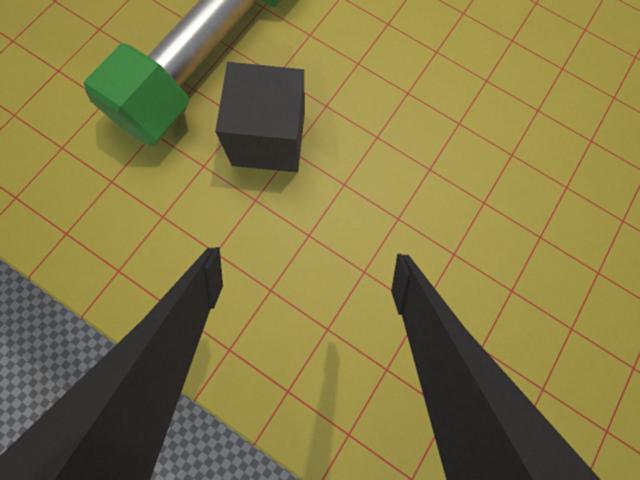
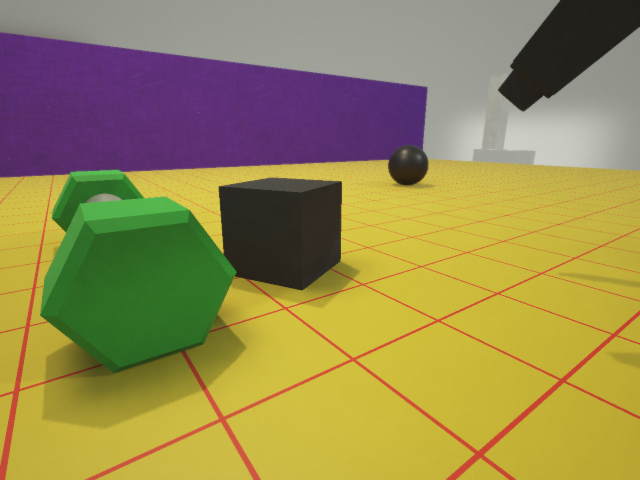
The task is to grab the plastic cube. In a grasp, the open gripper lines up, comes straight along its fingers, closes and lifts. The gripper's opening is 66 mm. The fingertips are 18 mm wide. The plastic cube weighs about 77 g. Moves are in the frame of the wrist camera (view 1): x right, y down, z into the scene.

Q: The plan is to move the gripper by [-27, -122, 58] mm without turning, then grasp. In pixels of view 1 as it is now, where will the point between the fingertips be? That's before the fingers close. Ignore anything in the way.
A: [261, 37]

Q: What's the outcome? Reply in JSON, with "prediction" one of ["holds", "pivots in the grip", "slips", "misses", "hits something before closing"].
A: {"prediction": "misses"}
